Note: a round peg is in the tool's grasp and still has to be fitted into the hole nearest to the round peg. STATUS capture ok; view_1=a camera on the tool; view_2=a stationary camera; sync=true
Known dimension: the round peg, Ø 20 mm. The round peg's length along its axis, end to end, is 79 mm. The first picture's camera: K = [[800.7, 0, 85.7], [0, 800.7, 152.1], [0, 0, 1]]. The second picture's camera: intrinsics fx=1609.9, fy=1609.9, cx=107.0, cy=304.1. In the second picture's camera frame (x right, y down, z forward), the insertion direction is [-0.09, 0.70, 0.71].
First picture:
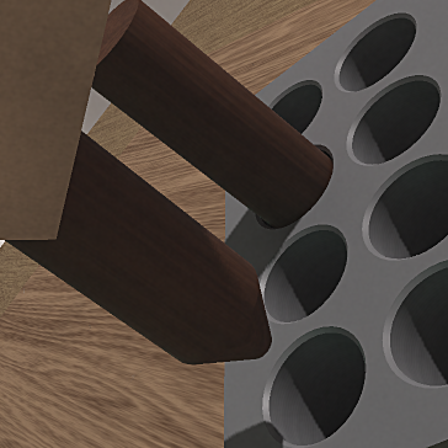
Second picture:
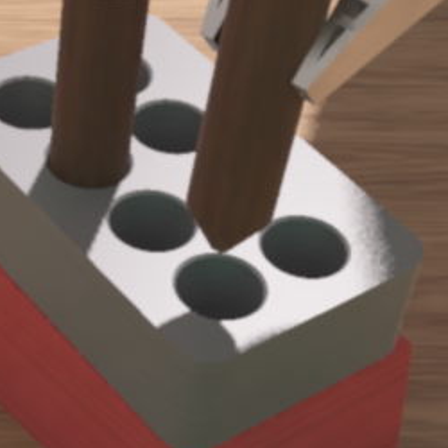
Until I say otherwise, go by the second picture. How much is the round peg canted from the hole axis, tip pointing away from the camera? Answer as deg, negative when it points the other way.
-1
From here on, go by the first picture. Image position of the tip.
(259, 344)
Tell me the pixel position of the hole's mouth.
(311, 384)
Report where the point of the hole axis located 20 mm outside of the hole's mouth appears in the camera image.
(230, 328)
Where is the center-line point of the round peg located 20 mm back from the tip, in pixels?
(178, 284)
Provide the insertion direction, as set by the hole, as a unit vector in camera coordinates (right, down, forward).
[0.76, 0.56, 0.32]
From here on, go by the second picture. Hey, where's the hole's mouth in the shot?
(220, 286)
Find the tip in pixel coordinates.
(220, 244)
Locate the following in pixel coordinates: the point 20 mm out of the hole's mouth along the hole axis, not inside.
(232, 222)
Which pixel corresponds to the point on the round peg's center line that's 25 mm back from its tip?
(241, 160)
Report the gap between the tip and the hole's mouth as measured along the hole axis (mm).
12.1
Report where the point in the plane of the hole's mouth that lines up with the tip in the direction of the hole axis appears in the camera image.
(213, 282)
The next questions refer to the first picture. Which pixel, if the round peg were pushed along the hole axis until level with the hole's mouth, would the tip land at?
(307, 378)
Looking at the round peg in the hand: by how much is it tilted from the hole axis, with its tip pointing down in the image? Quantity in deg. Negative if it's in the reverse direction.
+1
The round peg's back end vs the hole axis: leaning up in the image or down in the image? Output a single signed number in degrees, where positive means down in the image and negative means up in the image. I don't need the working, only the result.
-1
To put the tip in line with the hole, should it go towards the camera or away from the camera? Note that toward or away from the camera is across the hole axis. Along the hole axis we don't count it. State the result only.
towards
